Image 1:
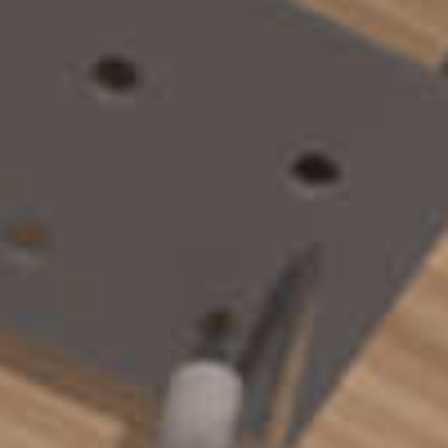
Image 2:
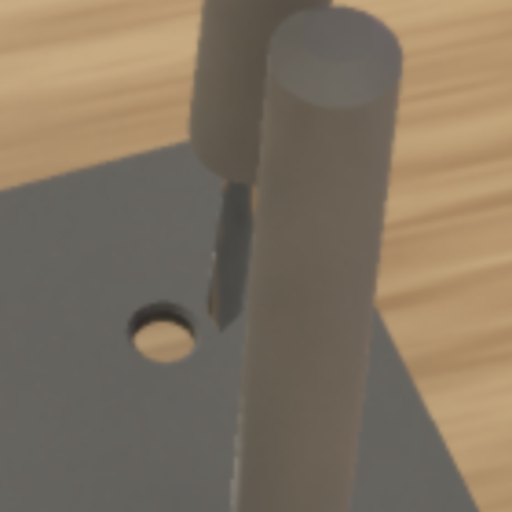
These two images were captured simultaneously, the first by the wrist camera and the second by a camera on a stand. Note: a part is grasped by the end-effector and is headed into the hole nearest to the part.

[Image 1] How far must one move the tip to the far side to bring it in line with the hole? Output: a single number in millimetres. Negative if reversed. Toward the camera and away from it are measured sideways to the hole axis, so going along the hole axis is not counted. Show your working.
Image 1: tip at (316, 238), hole at (313, 175)
Image 2: tip at (221, 330), hole at (164, 332)
Let g be the gap along the axis, d the offset away from image 1's camera, and s the offset to the right in image 1
s ≈ 0.9 mm
In image 1 it looks 6.7 mm out along the axis: 0.55 g + 0.83 d = 6.7
In image 2 it looks 0.5 mm out along the axis: 0.59 g - 0.54 d + 0.59 s = 0.5
Solving: g = 4.6 mm, d = 5.0 mm
So: -5.0
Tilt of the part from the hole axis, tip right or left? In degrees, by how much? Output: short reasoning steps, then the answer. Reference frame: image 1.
Tip at (316, 238)
20 mm back along its center line: (283, 381)
If it were straight, that would be at (306, 364)
The difference has a component of 22.3 px left
At about 10.43 px/mm, that's 22.3 / 10.43 = 2.1 mm
Its back end leans asin(2.1 / 20) = 6° that way, so its tip points right
So: 6 degrees right
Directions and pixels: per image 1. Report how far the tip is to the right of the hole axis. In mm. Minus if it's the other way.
+0.9
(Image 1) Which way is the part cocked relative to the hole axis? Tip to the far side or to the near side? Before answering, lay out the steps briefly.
If it were straight, the part would be seen about 36° from end-on
It's seen about 44° from end-on
Its back end leans 44 - 36 = 8° to the far side, so its tip points to the near side
So: Near side
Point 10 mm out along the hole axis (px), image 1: (309, 229)
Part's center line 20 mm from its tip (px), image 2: (238, 204)
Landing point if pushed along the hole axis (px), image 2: (218, 365)
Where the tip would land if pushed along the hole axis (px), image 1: (318, 214)
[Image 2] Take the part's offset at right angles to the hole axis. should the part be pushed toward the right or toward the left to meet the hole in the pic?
toward the left
